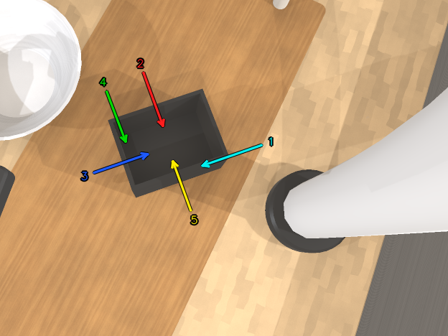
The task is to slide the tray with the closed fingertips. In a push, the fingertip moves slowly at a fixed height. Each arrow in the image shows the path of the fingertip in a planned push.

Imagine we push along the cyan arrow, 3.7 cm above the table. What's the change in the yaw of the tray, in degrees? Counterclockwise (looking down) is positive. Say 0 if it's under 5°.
-17
